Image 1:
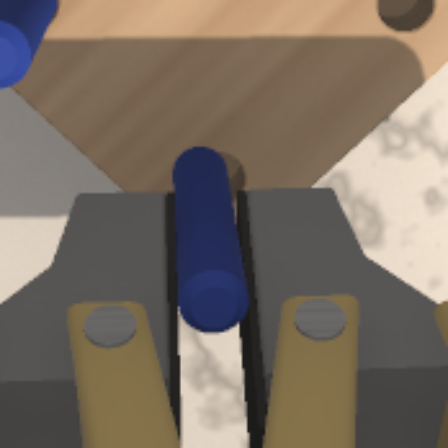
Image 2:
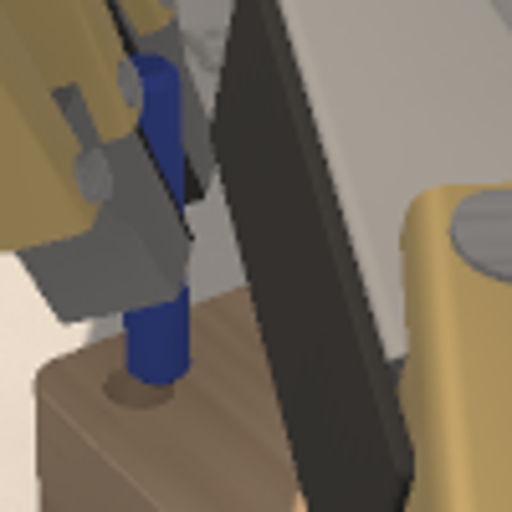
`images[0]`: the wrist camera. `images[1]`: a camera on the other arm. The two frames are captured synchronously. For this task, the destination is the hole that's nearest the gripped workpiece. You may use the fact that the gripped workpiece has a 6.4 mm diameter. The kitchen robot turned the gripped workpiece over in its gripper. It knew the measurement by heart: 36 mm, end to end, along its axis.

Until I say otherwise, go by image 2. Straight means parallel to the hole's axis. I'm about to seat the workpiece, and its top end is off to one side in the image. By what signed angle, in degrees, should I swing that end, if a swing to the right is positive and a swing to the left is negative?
2°

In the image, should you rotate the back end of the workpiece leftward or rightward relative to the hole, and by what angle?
Rightward, 2°

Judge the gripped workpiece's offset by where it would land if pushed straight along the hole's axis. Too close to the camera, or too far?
Too far.

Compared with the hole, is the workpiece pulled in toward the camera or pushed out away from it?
Pushed out

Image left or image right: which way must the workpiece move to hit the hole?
Image left
